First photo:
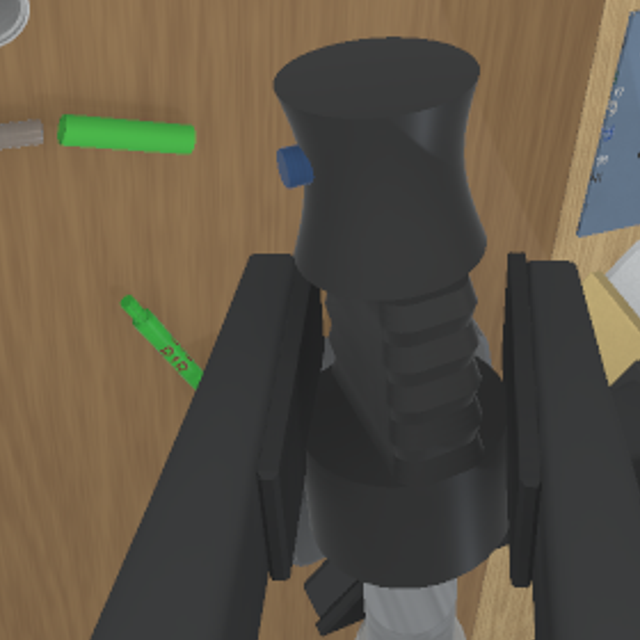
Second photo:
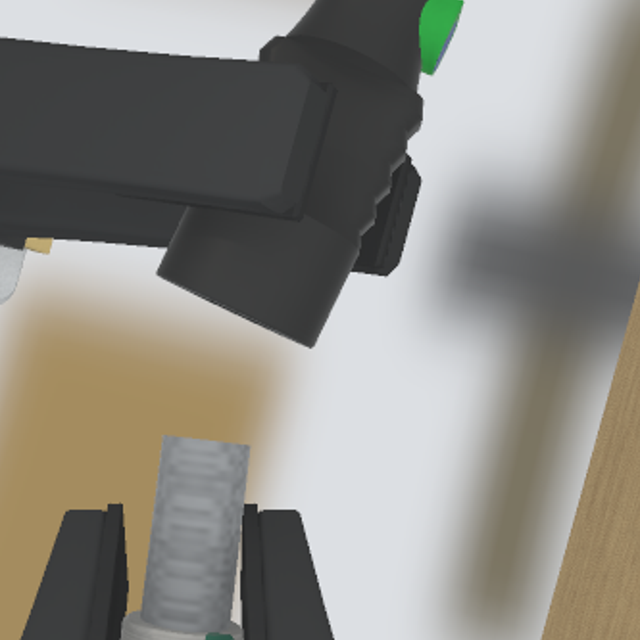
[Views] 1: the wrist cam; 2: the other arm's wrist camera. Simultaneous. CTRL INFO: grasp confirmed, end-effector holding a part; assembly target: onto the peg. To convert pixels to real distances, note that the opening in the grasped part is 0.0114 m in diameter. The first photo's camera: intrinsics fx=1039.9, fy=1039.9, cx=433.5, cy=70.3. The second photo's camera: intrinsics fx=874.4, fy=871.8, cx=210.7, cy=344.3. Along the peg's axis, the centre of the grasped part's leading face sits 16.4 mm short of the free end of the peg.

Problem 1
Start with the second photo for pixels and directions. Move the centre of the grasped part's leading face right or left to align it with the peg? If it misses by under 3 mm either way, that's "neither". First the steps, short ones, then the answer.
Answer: Leading end at (233, 312), peg at (206, 440)
Gap along the axis ≈ 16.4 mm
Pushed straight on, it lands at (218, 441)
Its miss has a component of 11.7 px right
Scale that way ≈ 8.06 px/mm
Offset = 11.7 / 8.06 = 1.5 mm
So: neither
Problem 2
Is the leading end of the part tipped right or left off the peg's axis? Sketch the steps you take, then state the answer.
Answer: Leading end at (233, 312)
30 mm back along its center line: (337, 95)
If it were straight, that would be at (260, 85)
The difference has a component of 75.9 px right
At about 7.87 px/mm, that's 75.9 / 7.87 = 9.6 mm
Its back end leans asin(9.6 / 30) = 19° that way, so its leading end points left
So: left
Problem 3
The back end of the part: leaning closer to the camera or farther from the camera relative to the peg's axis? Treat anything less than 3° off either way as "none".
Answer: closer
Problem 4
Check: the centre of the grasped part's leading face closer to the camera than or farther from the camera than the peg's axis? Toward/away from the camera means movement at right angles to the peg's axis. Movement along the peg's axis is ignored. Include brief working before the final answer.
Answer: The second photo: leading end at (233, 312), peg at (206, 440)
The first photo: leading end at (411, 505), peg at (410, 583)
Let g be the gap along the axis, d the offset away from the second photo's camera, and s the offset to the right in the second photo
s ≈ 1.5 mm
In the second photo it looks 16.4 mm out along the axis: 1.0 g - 0.01 d = 16.4
In the first photo it looks 0.2 mm across the axis (right is positive): -0.85 d - 0.52 s = 0.2
Solving: g = 16.4 mm, d = -1.2 mm
So: closer
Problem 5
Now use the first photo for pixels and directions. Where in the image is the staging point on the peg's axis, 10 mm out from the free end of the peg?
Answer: (410, 547)
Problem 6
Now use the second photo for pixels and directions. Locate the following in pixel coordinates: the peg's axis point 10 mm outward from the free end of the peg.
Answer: (216, 361)
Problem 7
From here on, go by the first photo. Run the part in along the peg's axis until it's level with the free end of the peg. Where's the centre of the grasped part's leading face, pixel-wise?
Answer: (411, 567)
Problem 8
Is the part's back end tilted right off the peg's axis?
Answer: no
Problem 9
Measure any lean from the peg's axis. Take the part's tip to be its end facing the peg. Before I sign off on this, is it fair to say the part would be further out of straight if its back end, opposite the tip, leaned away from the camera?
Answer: Yes
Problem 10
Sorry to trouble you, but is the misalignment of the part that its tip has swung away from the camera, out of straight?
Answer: No
